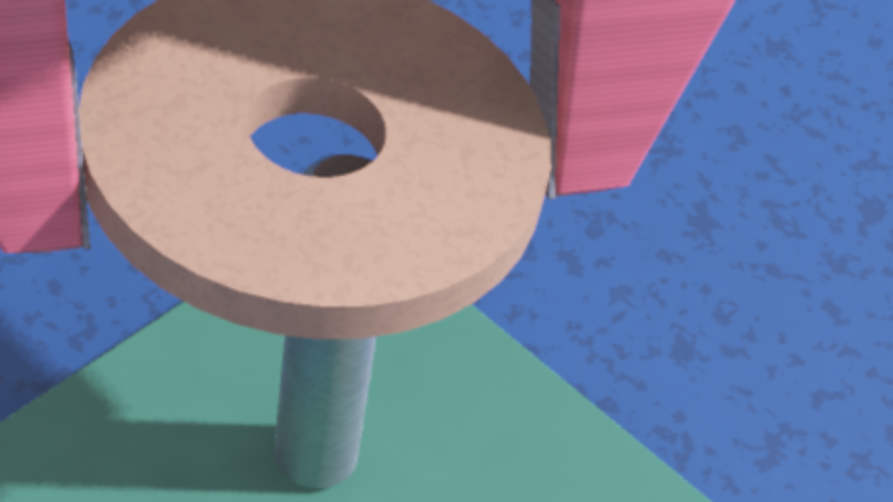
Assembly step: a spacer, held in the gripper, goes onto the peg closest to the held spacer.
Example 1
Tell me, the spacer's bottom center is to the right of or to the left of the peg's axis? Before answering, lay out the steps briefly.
Bottom at x=310, y=162, peg at x=349, y=181
Gap along the axis ≈ 2.2 mm
Pushed straight on, it lands at x=309, y=177
Its miss has a component of 40.1 px left
Scale that way ≈ 9.63 px/mm
Offset = 40.1 / 9.63 = 4.2 mm
Answer: left

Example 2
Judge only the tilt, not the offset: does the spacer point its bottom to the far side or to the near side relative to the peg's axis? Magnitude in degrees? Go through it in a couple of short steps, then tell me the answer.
If it were straight, the spacer would be seen about 44° from end-on
It's seen about 46° from end-on
Its top leans 46 - 44 = 2° to the far side, so its bottom points to the near side
Answer: near side, 2°

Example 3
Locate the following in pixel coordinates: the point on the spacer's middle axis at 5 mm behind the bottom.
x=316, y=127

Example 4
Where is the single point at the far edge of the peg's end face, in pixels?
x=352, y=154

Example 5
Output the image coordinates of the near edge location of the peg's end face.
x=346, y=208

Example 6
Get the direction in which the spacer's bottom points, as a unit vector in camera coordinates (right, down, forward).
[-0.09, 0.57, 0.81]

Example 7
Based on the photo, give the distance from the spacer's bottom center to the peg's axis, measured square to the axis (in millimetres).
4.2 mm
